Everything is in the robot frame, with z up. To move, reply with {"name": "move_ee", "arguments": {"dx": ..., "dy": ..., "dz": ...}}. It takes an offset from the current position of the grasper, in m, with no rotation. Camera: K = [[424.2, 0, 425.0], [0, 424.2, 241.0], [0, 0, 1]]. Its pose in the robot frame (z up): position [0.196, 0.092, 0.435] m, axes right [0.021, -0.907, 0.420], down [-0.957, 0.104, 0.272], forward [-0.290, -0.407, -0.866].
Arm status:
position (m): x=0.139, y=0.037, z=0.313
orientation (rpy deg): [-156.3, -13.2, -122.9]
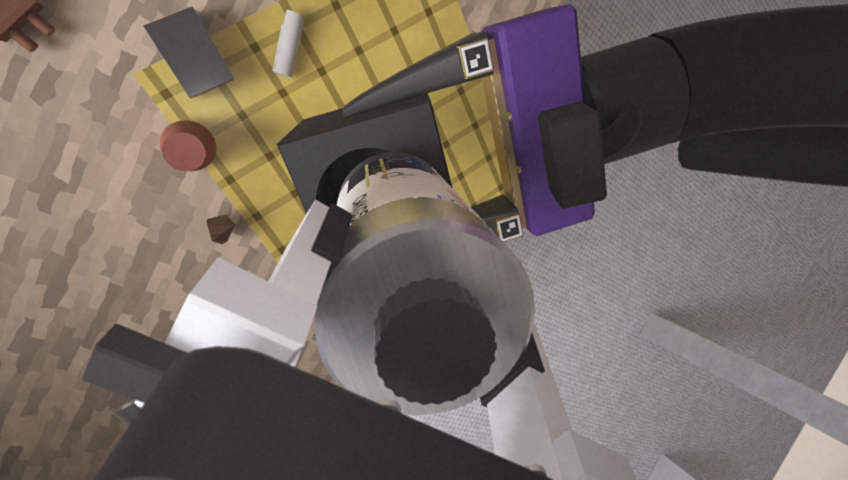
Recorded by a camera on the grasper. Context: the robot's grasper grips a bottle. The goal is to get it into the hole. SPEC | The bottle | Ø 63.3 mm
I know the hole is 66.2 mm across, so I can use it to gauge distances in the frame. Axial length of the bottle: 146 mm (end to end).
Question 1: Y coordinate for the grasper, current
0.037 m
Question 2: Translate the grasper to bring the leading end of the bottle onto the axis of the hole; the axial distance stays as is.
{"name": "move_ee", "arguments": {"dx": -0.001, "dy": 0.011, "dz": -0.005}}
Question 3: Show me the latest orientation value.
[-156.3, -13.2, -122.9]
